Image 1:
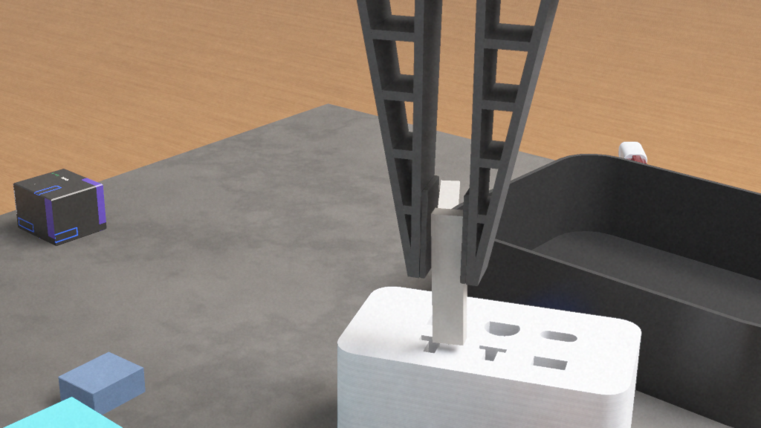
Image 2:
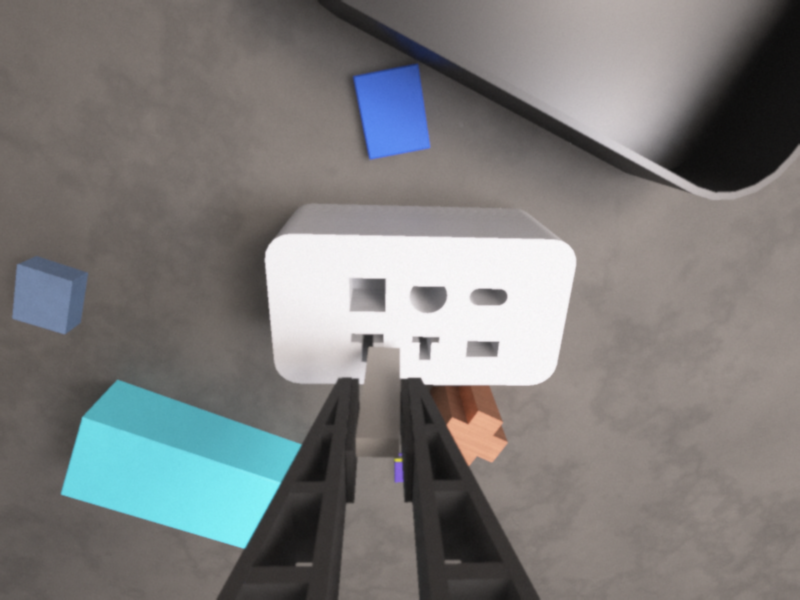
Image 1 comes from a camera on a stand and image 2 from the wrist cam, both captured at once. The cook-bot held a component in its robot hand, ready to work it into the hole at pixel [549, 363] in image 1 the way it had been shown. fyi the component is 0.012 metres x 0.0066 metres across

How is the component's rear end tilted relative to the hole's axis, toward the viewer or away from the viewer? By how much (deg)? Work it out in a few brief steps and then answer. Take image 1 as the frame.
If it were straight, the component would be seen about 62° from end-on
It's seen about 63° from end-on
Its rear end leans 63 - 62 = 1° away from the viewer, so its leading end points toward the viewer
=> 1° away

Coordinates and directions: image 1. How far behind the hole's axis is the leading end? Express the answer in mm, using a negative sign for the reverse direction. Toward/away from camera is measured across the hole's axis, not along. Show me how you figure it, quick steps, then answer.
Image 1: leading end at x=449, y=340, hole at x=549, y=363
Image 2: leading end at x=384, y=354, hole at x=482, y=349
Let g be the gap along the axis, d the offset away from image 1's camera, and s the offset to the right in image 1
s ≈ -37.8 mm
In image 1 it looks 5.1 mm out along the axis: 0.87 g + 0.49 d + 0.02 s = 5.1
In image 2 it looks -11.0 mm out along the axis: 0.53 g - 0.82 d + 0.21 s = -11.0
Solving: g = 3.4 mm, d = 5.9 mm
=> 5.9
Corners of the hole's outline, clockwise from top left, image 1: x=533, y=355, x=568, y=361, x=565, y=370, x=530, y=365
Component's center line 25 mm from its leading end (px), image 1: x=449, y=280
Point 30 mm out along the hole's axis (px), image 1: x=554, y=290
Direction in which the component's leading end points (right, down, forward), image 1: [0.03, 0.93, 0.35]
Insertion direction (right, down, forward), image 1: [-0.01, 0.93, 0.38]
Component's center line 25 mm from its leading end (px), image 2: x=381, y=392
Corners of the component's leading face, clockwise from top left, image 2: x=368, y=346, x=400, y=347, x=400, y=362, x=368, y=362
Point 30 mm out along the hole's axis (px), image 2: x=500, y=394
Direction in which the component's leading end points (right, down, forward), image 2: [0.01, -0.38, 0.92]
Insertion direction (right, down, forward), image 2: [-0.04, -0.40, 0.92]
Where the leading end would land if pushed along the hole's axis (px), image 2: x=384, y=350
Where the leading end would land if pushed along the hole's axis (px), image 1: x=449, y=348

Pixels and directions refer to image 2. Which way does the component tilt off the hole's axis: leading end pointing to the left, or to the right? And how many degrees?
2° right

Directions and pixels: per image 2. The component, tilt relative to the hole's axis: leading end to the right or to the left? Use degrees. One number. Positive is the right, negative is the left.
2
